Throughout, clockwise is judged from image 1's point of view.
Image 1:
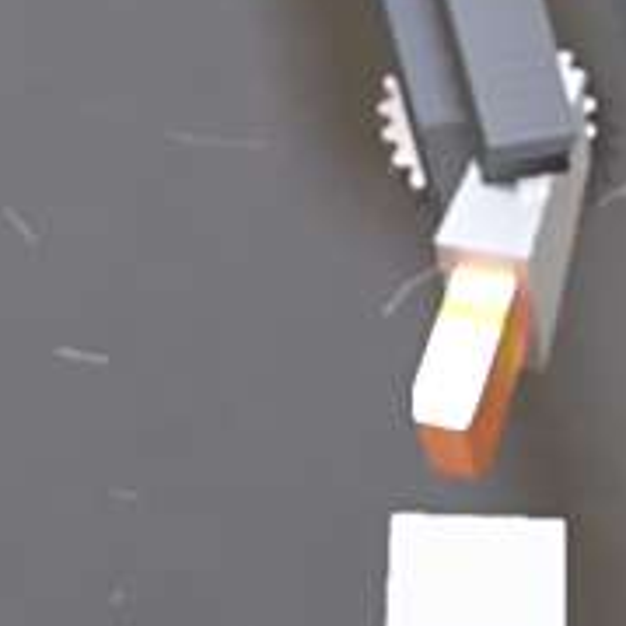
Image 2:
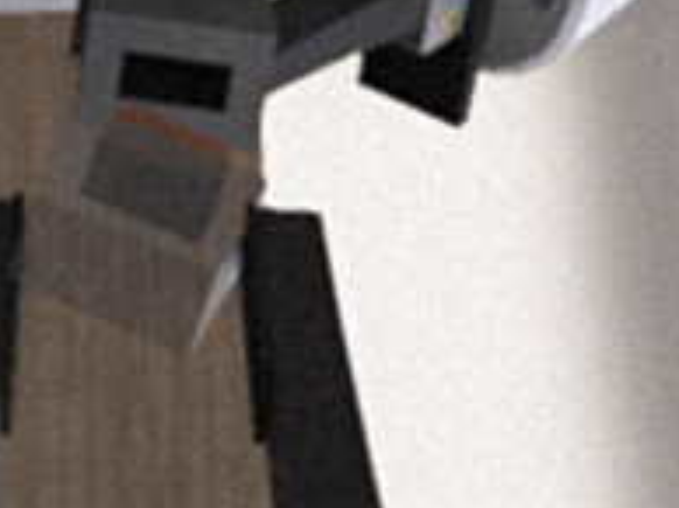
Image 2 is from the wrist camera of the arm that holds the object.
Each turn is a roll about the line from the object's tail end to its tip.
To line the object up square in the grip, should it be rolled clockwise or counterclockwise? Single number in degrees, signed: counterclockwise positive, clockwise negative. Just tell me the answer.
-18

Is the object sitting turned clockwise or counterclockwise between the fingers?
counterclockwise
